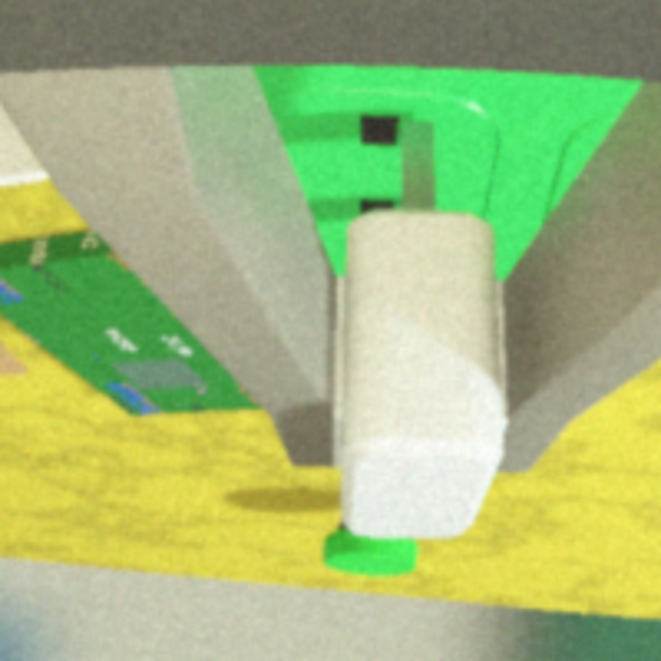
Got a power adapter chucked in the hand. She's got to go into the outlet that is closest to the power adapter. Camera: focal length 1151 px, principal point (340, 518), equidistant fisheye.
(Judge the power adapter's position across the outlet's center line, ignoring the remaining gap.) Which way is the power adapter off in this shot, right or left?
It's off to the right.
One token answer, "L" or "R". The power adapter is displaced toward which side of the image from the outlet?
R
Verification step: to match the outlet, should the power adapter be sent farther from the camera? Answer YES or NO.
YES
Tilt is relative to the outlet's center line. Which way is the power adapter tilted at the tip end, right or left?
Left
